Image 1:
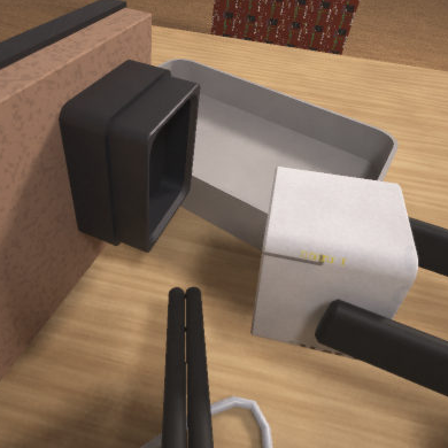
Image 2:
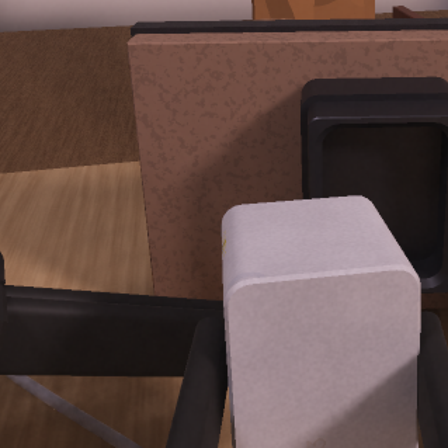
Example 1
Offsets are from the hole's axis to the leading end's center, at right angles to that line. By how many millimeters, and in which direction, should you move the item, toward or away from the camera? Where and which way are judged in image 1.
15.7 mm away from the camera
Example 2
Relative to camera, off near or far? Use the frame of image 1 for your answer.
Near
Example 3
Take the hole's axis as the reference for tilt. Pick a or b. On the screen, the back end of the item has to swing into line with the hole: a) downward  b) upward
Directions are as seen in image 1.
a
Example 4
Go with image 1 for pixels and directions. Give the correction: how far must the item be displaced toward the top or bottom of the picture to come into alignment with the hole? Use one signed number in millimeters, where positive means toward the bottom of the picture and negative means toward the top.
-15.7 mm
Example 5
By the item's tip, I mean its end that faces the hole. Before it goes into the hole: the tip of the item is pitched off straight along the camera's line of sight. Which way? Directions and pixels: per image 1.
Toward the lens
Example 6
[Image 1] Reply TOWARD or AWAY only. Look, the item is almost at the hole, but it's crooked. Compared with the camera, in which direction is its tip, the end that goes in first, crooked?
TOWARD
